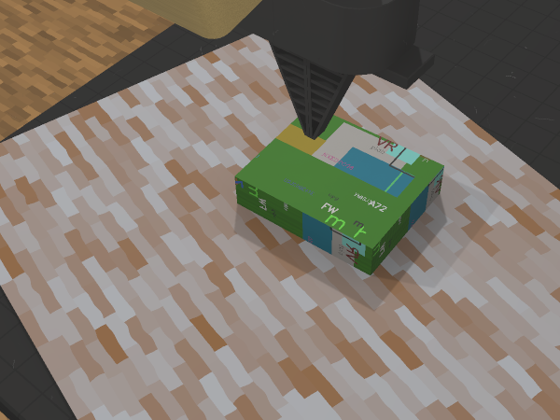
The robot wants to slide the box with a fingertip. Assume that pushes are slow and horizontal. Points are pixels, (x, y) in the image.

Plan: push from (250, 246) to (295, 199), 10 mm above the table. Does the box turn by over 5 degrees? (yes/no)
yes
